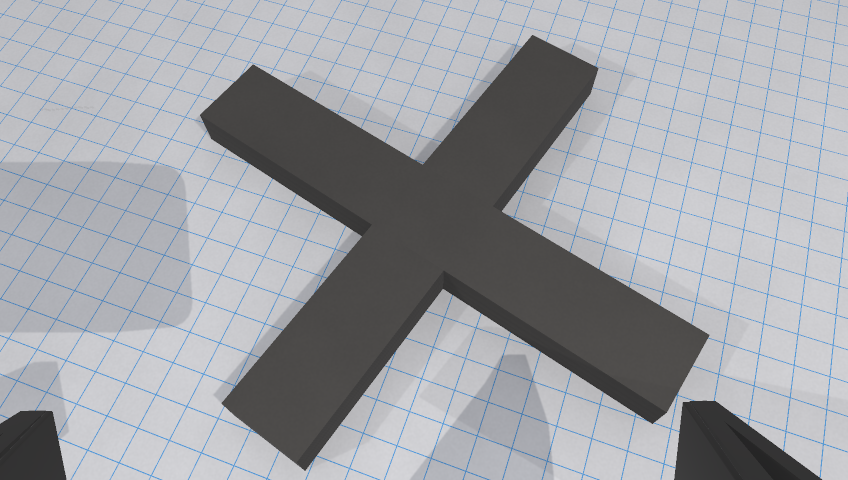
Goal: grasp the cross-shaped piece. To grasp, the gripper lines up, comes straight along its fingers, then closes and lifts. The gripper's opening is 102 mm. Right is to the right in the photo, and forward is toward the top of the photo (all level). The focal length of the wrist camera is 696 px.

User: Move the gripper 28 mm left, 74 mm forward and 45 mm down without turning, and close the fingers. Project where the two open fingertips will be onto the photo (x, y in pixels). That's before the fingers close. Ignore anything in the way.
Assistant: (101, 204) and (475, 198)

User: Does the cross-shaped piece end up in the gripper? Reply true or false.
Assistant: false
